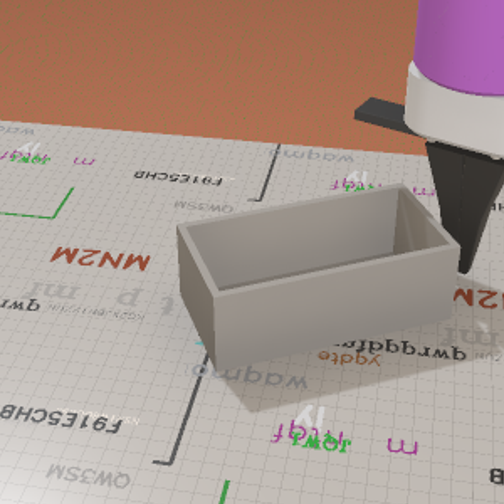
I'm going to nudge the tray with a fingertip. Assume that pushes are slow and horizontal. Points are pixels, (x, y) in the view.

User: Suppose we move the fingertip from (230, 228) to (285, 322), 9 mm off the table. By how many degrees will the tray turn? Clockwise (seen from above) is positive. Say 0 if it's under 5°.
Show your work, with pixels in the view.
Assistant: In the view, it goes mostly down.
The center of mass is at (314, 279). Projected to the push's height, it's at (313, 293).
The push's line passes left of the center of mass.
Pushing down, left of the center of mass, turns it counterclockwise.
Answer: -42
